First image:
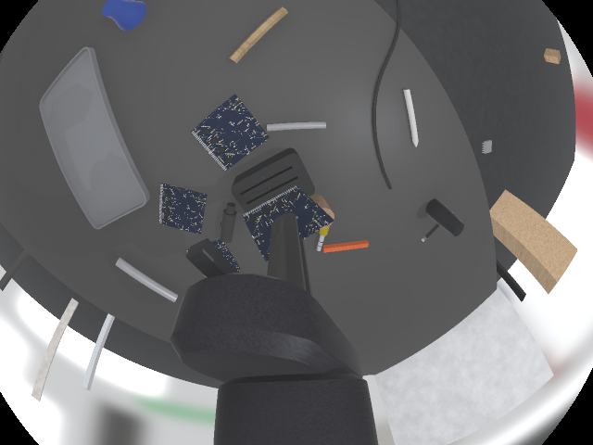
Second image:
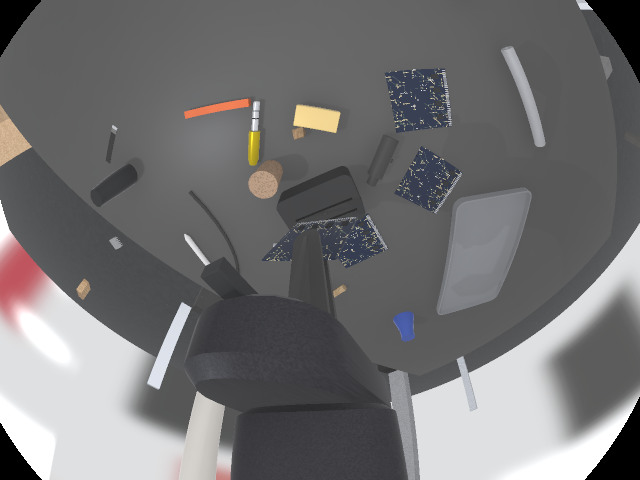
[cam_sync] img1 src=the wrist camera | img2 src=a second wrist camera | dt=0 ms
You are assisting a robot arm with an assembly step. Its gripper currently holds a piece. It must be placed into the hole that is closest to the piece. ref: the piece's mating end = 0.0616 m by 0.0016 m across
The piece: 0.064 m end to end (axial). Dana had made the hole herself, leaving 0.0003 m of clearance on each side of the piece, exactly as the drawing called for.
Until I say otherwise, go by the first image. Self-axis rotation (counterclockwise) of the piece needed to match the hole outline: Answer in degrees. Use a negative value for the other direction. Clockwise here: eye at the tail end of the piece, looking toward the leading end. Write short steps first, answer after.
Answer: Across its leading end, its midline runs from (242, 215) to (295, 186)
Matched to the hole, that would run from (244, 218) to (294, 183)
So it's rolled about 8° clockwise
Final answer: 8
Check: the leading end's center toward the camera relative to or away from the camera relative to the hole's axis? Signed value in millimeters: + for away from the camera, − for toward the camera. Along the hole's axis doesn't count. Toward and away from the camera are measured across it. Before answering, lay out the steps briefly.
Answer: The first image: leading end at (269, 200), hole at (271, 190)
The second image: leading end at (325, 220), hole at (323, 210)
Let g be the gap along the axis, d the offset away from the first image's camera, and s the offset to the right in the first image
s ≈ -2.4 mm
In the first image it looks 9.3 mm out along the axis: 0.41 g + 0.91 d + 0.01 s = 9.3
In the second image it looks 9.8 mm out along the axis: 0.49 g - 0.87 d = 9.8
Solving: g = 21.2 mm, d = 0.7 mm
Final answer: 0.7
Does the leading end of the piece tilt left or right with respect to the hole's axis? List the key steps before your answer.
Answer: Leading end at (269, 200)
20 mm back along its center line: (277, 210)
If it were straight, that would be at (270, 210)
The difference has a component of 7.5 px right
At about 1.11 px/mm, that's 7.5 / 1.11 = 6.8 mm
Its tail end leans asin(6.8 / 20) = 20° that way, so its leading end points left
Final answer: left
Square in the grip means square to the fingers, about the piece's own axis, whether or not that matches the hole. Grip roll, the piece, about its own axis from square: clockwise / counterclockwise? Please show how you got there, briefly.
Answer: Across its leading end, its midline runs from (242, 215) to (295, 186)
Square in the fingers, that would run from (244, 217) to (294, 183)
So it's rolled about 6° clockwise
Final answer: clockwise
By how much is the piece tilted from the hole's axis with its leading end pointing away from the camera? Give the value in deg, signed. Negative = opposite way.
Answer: -5
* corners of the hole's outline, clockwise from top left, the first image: (246, 202), (296, 176), (297, 178), (247, 204)
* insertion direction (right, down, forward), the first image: [-0.11, -0.54, 0.84]
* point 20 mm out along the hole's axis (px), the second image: (323, 220)
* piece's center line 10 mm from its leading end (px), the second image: (322, 225)
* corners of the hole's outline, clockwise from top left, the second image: (295, 220), (351, 197), (352, 199), (296, 221)
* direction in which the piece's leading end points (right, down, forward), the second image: [0.38, -0.50, 0.78]
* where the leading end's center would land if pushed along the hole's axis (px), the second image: (325, 209)
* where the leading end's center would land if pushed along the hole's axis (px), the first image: (269, 191)
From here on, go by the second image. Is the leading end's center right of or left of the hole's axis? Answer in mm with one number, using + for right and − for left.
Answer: 2.4
